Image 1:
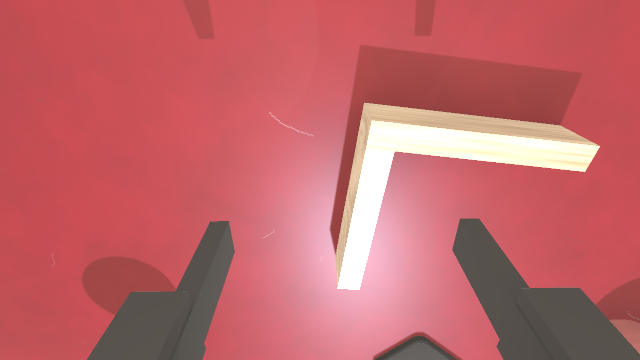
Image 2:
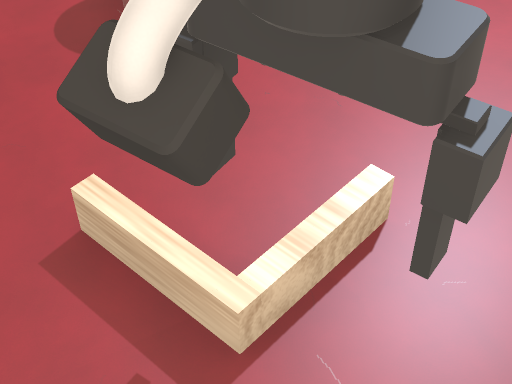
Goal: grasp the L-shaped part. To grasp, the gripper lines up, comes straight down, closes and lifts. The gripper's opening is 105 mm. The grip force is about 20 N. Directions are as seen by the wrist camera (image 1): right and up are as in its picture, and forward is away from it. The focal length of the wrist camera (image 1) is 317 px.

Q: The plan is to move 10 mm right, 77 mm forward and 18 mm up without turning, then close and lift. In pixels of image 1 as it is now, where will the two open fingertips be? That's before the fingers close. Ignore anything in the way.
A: (276, 191) and (424, 189)

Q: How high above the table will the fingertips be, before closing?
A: 10 mm

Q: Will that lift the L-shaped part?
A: Yes.
